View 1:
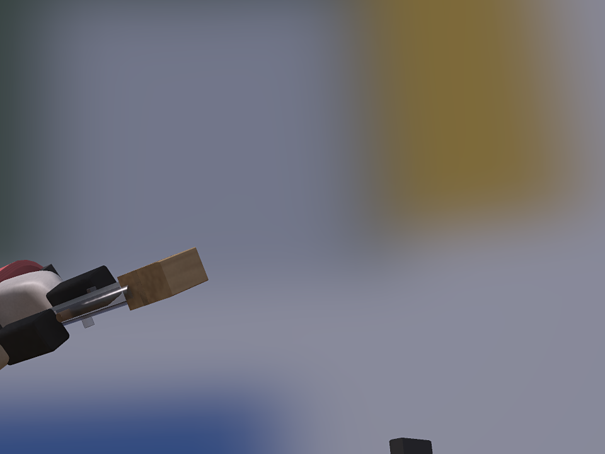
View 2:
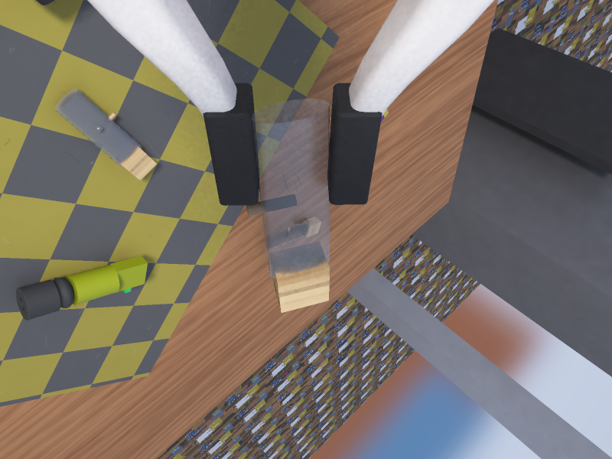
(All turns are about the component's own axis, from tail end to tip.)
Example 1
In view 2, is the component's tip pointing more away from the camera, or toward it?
Away
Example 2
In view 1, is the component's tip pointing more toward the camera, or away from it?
Toward
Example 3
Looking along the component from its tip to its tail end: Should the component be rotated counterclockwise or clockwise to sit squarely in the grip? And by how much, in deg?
Counterclockwise, 15°
